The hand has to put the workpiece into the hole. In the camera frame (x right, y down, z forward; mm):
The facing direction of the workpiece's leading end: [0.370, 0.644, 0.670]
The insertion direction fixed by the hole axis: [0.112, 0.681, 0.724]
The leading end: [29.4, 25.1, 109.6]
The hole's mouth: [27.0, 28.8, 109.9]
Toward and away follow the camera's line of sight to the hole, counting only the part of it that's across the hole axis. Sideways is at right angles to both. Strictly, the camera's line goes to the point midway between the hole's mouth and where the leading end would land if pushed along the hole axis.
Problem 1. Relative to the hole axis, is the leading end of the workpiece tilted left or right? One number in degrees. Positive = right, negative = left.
15

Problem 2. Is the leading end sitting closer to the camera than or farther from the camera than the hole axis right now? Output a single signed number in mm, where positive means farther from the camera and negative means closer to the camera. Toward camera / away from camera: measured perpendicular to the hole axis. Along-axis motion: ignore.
3.2

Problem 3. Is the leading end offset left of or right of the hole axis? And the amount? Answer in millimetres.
Right, 1.8 mm
